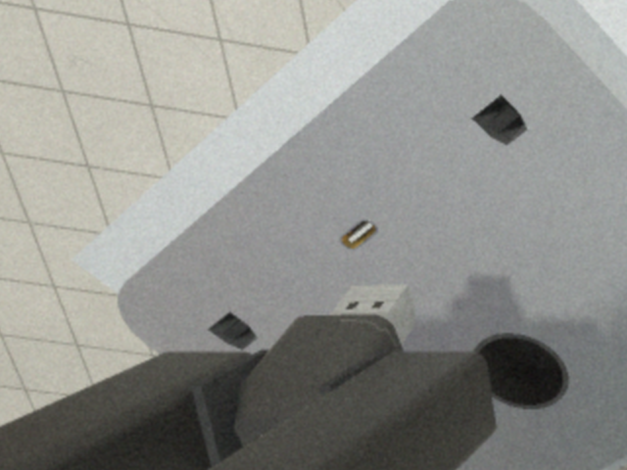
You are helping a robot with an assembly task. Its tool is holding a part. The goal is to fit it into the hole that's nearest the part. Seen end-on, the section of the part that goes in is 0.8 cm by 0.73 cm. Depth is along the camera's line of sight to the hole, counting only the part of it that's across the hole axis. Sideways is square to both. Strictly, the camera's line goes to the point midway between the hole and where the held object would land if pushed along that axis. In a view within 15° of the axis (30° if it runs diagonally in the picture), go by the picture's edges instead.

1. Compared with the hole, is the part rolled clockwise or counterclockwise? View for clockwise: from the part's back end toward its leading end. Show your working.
Across its leading end, its midline runs from [361, 305] to [415, 304]
Matched to the hole, that would run from [370, 318] to [406, 291]
So it's rolled about 35° clockwise
Answer: clockwise

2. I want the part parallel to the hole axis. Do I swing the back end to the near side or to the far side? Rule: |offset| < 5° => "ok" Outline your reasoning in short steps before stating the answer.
Leading end at [388, 305]
10 mm back along its center line: [361, 343]
If it were straight, that would be at [358, 344]
The difference has a component of 2.0 px to the near side
At about 5.22 px/mm, that's 2.0 / 5.22 = 0.4 mm
Its back end leans asin(0.4 / 10) = 2° that way, so its leading end points to the far side
Answer: ok

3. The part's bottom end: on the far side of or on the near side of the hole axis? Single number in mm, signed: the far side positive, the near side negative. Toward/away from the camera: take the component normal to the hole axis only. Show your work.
Leading end at [388, 305], hole at [501, 122]
Gap along the axis ≈ 55.2 mm
Pushed straight in, it lands at [509, 146]
Its miss has a component of 15.3 px to the far side
Scale that way ≈ 4.44 px/mm
Offset = 15.3 / 4.44 = 3.4 mm
Answer: 3.4

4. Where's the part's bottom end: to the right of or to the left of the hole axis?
right
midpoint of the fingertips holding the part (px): [333, 392]
